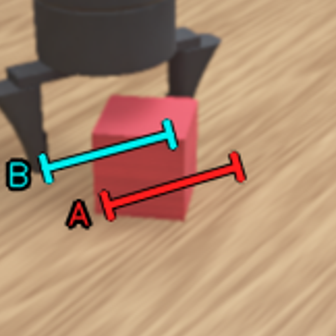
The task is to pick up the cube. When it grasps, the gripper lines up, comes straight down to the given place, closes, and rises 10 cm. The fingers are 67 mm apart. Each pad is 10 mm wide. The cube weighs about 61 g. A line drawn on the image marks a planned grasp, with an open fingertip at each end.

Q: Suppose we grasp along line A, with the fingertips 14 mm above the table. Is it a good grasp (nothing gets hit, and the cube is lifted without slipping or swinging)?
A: No
